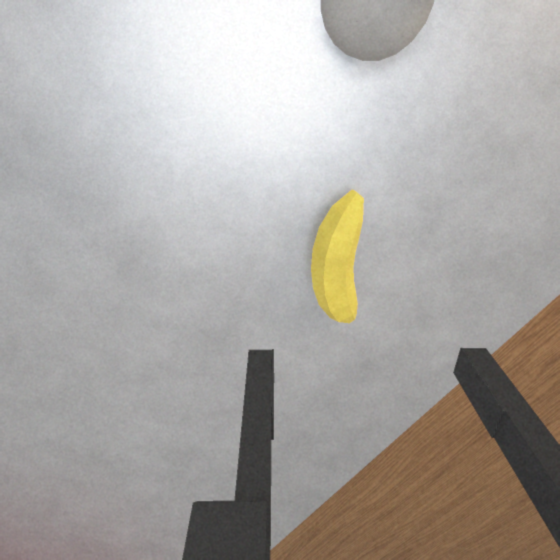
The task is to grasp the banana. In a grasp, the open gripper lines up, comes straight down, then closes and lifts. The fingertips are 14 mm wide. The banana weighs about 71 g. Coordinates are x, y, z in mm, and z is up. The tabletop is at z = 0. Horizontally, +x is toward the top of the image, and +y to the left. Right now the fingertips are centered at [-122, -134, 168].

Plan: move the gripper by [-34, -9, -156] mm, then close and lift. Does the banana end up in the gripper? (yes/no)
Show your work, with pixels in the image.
Open fingertips: [285, 266] and [379, 266]
Their height above the table: 12 mm
Way in: clear.
The fingers overlap it by 18 mm from their tips.
Width at the pads: 35 mm
Once gripped, the pads press on it head-on.
Weight: about 71 g
Center of mass: [337, 267], 4 mm horizontally from the middle of where it's gripped
The pads can hold that.
Answer: yes

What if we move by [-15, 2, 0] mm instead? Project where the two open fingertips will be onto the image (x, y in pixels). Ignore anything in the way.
[270, 386] and [445, 385]

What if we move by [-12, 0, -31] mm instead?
[274, 338] and [426, 337]

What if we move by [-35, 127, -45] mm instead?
[54, 356] and [192, 355]

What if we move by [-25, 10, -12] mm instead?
[253, 383] and [413, 381]

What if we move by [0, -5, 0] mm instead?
[285, 361] and [467, 360]

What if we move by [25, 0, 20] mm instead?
[272, 344] and [495, 342]

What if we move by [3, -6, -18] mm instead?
[288, 331] and [456, 329]

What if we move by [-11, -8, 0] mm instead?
[291, 380] and [468, 378]
